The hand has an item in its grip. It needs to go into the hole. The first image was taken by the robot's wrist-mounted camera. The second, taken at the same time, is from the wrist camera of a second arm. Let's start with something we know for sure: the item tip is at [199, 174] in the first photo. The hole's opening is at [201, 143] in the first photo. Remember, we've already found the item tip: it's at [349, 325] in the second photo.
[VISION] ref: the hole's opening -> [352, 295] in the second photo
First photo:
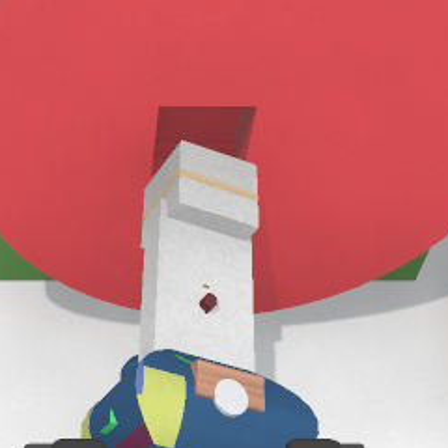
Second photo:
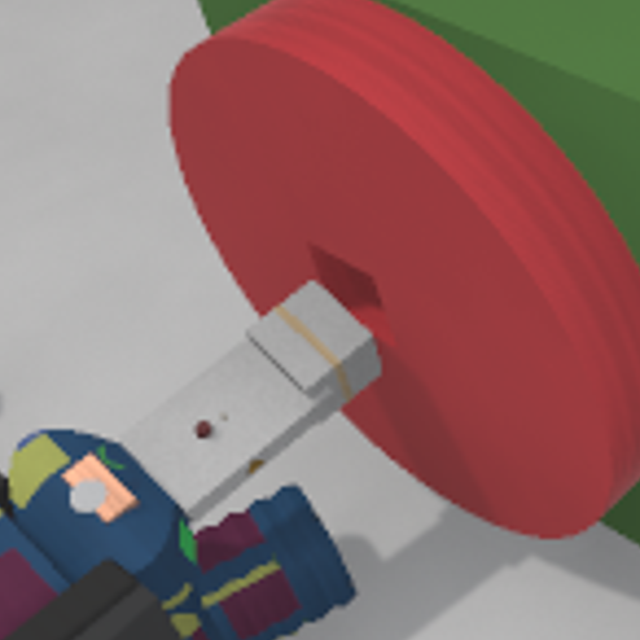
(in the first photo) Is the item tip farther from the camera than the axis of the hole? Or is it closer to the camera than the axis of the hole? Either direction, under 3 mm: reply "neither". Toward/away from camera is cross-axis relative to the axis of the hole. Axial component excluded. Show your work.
The first photo: tip at [199, 174], hole at [201, 143]
The second photo: tip at [349, 325], hole at [352, 295]
Let g be the gap along the axis, d the offset away from the first photo's camera, and s the offset to the right in the first photo
s ≈ -1.1 mm
In the first photo it looks 4.6 mm out along the axis: 0.67 g + 0.74 d = 4.6
In the second photo it looks 3.3 mm across the axis (down is positive): 0.87 d + 0.49 s = 3.3
Solving: g = 2.0 mm, d = 4.4 mm
Final answer: farther
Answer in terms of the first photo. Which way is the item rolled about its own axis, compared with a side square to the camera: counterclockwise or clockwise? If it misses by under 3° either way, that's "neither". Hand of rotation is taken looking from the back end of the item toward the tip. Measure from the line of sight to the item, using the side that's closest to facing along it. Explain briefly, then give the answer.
Across its tip, its midline runs from [164, 163] to [233, 186]
Square to the camera, that would run from [160, 174] to [238, 175]
So it's rolled about 27° clockwise
Final answer: clockwise
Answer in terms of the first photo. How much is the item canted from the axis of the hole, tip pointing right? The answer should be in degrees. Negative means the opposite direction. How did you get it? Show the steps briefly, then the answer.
Tip at [199, 174]
30 mm back along its center line: [196, 347]
If it were straight, that would be at [225, 332]
The difference has a component of 31.0 px left
At about 7.63 px/mm, that's 31.0 / 7.63 = 4.1 mm
Its back end leans asin(4.1 / 30) = 8° that way, so its tip points right
Final answer: 8
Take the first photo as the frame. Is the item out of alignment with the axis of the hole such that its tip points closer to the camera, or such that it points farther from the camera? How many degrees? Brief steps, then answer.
If it were straight, the item would be seen about 44° from end-on
It's seen about 50° from end-on
Its back end leans 50 - 44 = 6° farther from the camera, so its tip points closer to the camera
Final answer: 6° closer
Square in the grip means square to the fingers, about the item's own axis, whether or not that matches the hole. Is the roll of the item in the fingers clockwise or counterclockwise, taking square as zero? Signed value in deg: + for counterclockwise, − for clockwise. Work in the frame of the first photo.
-20
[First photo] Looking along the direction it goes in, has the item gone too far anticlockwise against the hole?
No
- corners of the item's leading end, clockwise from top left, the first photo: [181, 139], [253, 163], [215, 206], [147, 185]
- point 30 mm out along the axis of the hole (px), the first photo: [228, 298]
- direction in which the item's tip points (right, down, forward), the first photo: [0.11, -0.81, 0.57]
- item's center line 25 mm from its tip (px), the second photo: [208, 439]
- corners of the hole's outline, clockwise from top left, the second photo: [305, 239], [373, 277], [398, 349], [332, 312]
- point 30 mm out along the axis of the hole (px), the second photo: [180, 425]
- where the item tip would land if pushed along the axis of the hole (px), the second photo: [360, 317]
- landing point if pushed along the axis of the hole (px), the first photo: [197, 165]
